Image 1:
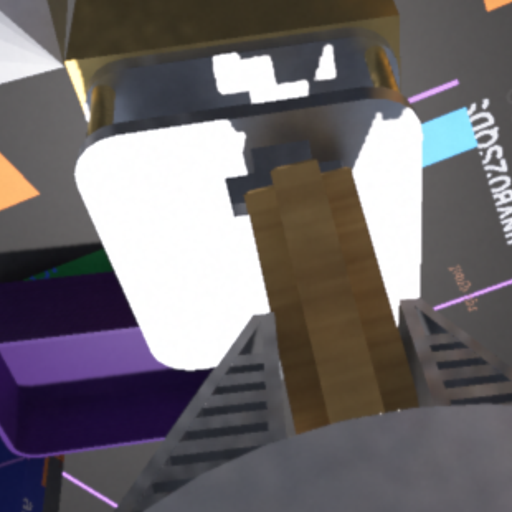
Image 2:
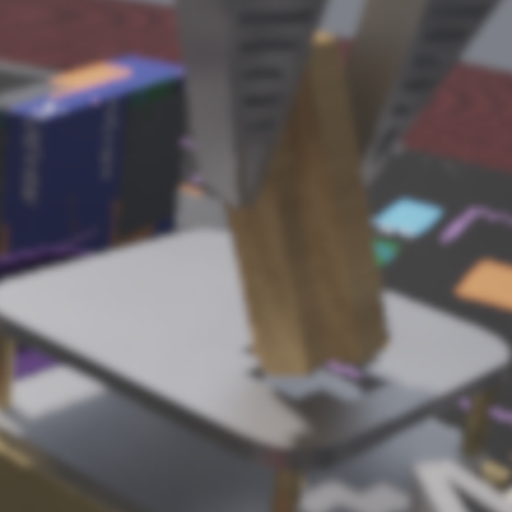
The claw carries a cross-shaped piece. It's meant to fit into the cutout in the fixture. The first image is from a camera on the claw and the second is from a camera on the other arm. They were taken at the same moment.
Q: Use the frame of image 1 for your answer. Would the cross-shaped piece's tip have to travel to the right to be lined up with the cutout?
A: No
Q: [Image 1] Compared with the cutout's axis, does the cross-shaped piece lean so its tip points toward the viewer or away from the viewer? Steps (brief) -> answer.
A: If it were straight, the cross-shaped piece would be seen about 43° from end-on
It's seen about 62° from end-on
Its tail end leans 62 - 43 = 19° away from the viewer, so its tip points toward the viewer
Final answer: Toward
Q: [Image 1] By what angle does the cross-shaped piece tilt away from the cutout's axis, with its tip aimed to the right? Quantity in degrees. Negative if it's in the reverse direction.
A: -4
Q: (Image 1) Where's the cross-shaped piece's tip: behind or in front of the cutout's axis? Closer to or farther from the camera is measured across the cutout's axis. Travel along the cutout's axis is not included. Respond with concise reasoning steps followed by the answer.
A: Image 1: tip at (299, 186), cutout at (287, 189)
Image 2: tip at (323, 358), cutout at (314, 366)
Let g be the gap along the axis, d the offset away from image 1's camera, and s the offset to the right in image 1
s ≈ 2.8 mm
In image 1 it looks -0.1 mm out along the axis: 0.68 g + 0.73 d - 0.01 s = -0.1
In image 2 it looks 1.4 mm across the axis (right is positive): -0.83 d - 0.56 s = 1.4
Solving: g = 3.7 mm, d = -3.6 mm
Final answer: In front
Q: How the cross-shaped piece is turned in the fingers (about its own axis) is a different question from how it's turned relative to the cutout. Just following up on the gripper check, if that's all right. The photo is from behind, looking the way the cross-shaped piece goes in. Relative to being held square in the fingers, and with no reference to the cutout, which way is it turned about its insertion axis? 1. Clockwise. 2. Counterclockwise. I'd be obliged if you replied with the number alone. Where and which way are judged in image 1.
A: 2
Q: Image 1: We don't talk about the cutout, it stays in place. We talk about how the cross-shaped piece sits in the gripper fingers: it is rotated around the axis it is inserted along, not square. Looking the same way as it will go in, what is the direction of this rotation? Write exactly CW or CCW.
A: CCW
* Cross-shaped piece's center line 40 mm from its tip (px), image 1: (344, 366)
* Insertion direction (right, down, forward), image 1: [-0.17, -0.72, 0.68]
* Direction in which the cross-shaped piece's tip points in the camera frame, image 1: [-0.25, -0.89, 0.39]
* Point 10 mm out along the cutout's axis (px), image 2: (322, 314)
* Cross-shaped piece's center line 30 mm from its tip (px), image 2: (292, 190)
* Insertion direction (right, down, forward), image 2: [-0.08, 0.90, 0.43]
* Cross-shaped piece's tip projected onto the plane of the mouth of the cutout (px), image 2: (320, 377)
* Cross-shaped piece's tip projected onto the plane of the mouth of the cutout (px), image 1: (297, 175)
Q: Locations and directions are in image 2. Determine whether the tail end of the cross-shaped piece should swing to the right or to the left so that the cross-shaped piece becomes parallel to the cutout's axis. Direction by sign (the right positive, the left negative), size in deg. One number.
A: +18
